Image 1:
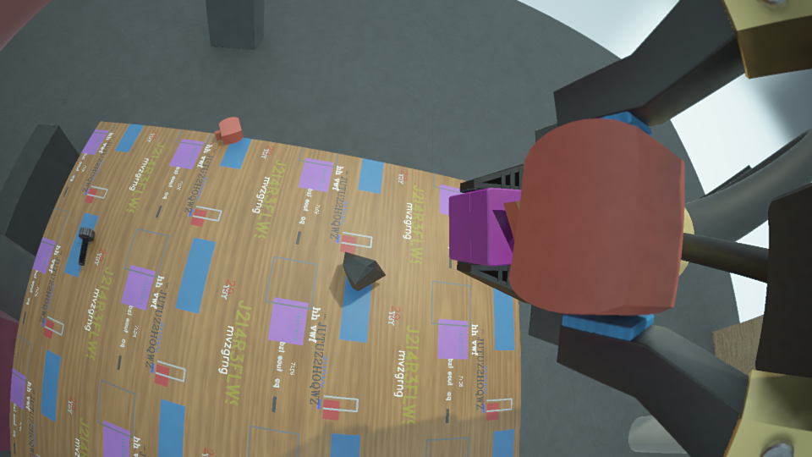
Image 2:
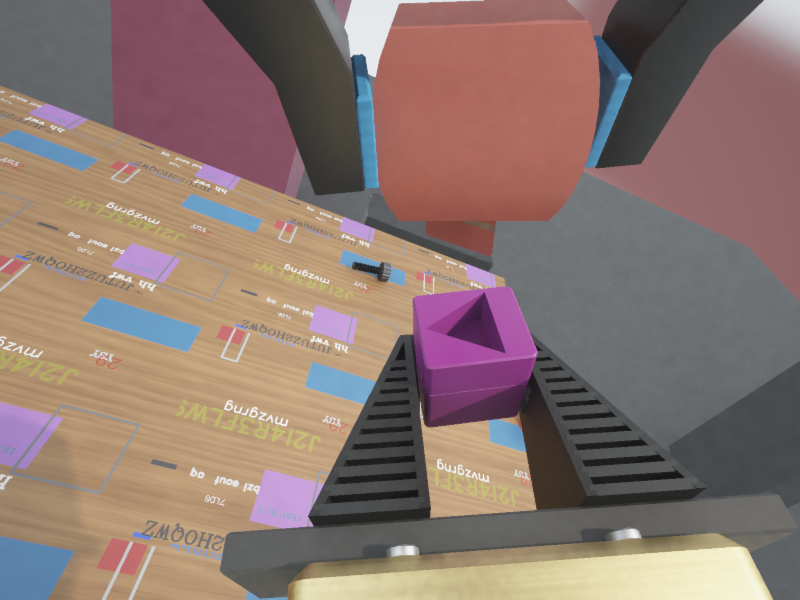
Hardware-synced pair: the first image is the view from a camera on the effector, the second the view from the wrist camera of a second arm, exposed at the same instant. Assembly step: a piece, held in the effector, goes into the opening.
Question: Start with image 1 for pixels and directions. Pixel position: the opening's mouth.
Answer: (515, 226)

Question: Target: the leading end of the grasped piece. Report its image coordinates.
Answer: (524, 226)

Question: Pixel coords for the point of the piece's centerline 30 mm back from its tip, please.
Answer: (625, 224)

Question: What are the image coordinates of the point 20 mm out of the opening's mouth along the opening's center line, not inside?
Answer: (565, 225)

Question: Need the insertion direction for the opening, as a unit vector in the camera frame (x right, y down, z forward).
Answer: [-0.34, 0.01, 0.94]

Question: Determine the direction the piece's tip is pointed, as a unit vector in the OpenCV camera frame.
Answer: [-0.27, 0.00, 0.96]

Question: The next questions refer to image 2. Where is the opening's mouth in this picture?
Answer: (471, 323)

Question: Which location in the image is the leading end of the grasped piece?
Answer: (467, 235)

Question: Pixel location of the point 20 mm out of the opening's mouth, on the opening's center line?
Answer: (481, 249)

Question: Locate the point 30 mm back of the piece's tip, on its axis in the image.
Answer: (479, 70)

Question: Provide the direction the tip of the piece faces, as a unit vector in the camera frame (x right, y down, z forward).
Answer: [0.04, 0.73, 0.68]

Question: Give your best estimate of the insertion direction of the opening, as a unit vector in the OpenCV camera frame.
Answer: [0.03, 0.68, 0.73]

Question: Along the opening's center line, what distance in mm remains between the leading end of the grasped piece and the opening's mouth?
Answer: 15.2 mm

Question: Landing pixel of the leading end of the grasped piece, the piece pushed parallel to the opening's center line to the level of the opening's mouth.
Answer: (462, 290)

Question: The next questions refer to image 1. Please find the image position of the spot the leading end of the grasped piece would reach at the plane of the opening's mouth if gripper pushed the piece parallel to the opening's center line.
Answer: (488, 226)

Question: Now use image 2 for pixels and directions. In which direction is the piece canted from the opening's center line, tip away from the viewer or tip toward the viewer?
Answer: toward

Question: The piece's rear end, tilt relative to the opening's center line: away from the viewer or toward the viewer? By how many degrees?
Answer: away, 4°

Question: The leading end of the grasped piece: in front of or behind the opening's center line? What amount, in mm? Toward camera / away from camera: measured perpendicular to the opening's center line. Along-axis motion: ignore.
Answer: behind, 9.3 mm

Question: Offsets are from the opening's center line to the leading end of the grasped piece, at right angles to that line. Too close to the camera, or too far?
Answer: Too far.

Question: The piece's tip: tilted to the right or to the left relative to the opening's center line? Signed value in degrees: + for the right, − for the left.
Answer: 1

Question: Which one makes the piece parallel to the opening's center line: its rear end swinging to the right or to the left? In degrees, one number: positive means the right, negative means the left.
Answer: 1

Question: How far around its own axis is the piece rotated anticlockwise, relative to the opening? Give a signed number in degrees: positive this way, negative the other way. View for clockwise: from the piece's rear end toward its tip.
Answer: -11

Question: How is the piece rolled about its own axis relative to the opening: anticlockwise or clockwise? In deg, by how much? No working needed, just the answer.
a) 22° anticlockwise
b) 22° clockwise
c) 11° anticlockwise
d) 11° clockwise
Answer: d
